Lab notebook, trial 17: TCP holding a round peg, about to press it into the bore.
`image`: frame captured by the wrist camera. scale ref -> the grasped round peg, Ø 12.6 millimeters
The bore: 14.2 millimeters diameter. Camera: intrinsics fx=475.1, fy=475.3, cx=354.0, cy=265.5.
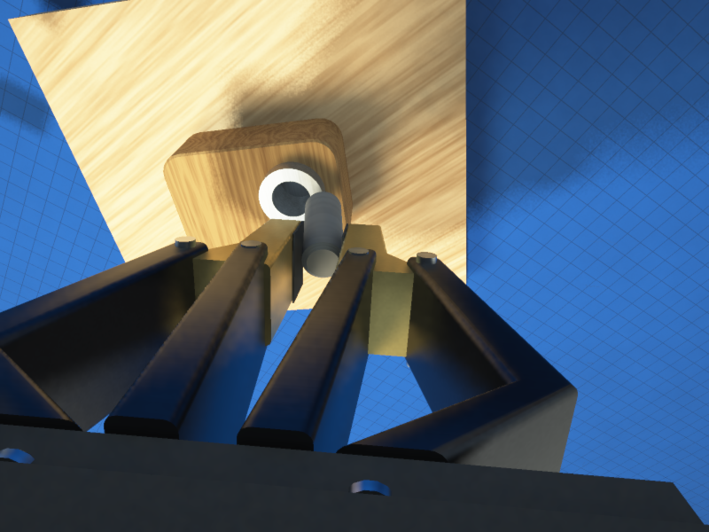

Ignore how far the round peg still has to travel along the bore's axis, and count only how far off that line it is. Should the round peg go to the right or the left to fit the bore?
It should go to the left.
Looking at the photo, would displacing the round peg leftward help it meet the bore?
Yes
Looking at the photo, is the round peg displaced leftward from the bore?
No
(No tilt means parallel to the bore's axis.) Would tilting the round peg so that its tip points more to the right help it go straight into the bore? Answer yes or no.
yes
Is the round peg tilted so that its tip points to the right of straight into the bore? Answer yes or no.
no
